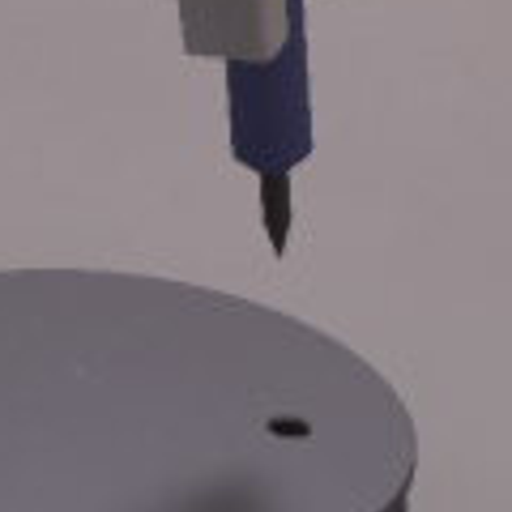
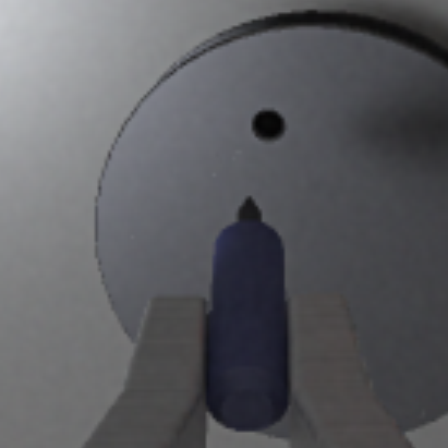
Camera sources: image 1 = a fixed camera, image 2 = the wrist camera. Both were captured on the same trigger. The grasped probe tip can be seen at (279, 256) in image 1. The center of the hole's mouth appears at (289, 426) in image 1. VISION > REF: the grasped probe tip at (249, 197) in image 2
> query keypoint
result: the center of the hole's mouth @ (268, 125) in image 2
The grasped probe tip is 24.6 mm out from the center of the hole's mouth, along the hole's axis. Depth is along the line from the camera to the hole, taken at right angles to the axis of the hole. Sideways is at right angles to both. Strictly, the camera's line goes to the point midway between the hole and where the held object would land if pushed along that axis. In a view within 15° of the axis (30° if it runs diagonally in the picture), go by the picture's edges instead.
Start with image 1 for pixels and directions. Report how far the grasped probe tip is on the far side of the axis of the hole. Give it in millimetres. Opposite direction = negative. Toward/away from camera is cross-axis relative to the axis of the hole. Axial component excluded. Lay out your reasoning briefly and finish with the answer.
Image 1: tip at (279, 256), hole at (289, 426)
Image 2: tip at (249, 197), hole at (268, 125)
Let g be the gap along the axis, d the offset away from image 1's camera, and s the offset to the right in image 1
s ≈ -4.0 mm
In image 1 it looks 21.9 mm out along the axis: 0.88 g + 0.48 d = 21.9
In image 2 it looks 2.0 mm across the axis (right is positive): -0.77 d - 0.64 s = 2.0
Solving: g = 24.5 mm, d = 0.7 mm
Final answer: 0.7
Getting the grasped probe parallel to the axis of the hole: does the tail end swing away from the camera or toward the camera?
Away
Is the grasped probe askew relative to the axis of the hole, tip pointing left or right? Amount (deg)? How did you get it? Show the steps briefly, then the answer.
Tip at (279, 256)
20 mm back along its center line: (270, 123)
If it were straight, that would be at (297, 117)
The difference has a component of 25.4 px left
At about 7.95 px/mm, that's 25.4 / 7.95 = 3.2 mm
Its tail end leans asin(3.2 / 20) = 9° that way, so its tip points right
Final answer: Right, 9°
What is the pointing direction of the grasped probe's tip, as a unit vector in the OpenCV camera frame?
[0.16, 0.83, 0.54]
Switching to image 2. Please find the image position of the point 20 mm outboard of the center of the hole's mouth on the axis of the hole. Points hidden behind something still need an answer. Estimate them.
(250, 163)
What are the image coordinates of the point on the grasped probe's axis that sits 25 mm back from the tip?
(248, 282)
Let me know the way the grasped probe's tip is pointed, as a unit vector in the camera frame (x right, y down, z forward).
[-0.01, -0.61, 0.80]
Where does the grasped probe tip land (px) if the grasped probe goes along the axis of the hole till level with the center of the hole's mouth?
(270, 147)
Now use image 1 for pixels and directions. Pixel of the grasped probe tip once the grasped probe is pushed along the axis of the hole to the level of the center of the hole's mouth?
(259, 420)
